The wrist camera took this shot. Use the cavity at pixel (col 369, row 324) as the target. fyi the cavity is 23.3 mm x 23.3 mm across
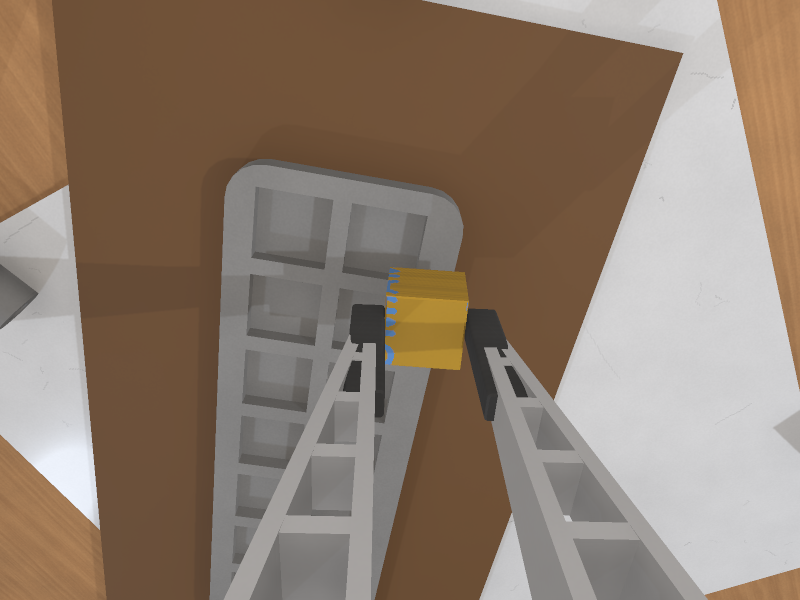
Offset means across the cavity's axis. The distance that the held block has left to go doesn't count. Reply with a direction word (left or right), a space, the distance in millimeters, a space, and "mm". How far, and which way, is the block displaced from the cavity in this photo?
right 17.6 mm
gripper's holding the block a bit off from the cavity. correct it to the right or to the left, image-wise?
to the left
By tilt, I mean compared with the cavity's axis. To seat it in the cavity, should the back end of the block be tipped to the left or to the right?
right
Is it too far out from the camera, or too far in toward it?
Too far in toward the camera, 12.8 mm.
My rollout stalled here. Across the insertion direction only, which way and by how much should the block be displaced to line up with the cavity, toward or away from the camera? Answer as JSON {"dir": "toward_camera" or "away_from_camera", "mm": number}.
{"dir": "away_from_camera", "mm": 12.8}
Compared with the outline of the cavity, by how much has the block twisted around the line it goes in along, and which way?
Anticlockwise, 7°.
